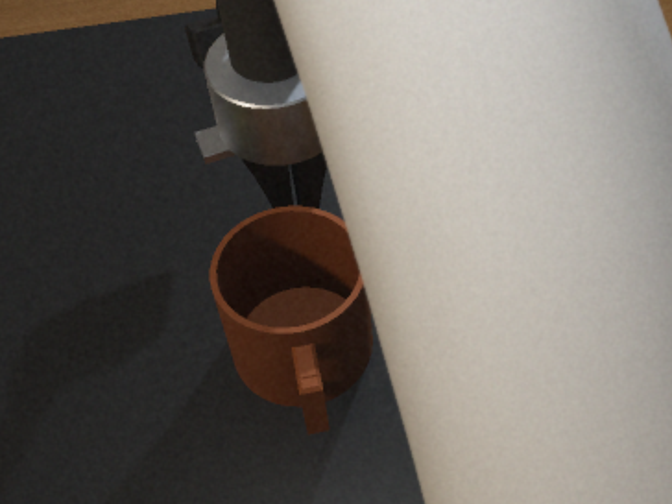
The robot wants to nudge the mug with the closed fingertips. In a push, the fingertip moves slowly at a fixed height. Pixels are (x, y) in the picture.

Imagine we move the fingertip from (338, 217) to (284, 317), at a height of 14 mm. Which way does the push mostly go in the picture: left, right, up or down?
down

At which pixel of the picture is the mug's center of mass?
(298, 322)

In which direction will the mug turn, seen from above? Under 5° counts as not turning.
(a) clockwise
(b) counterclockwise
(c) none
b
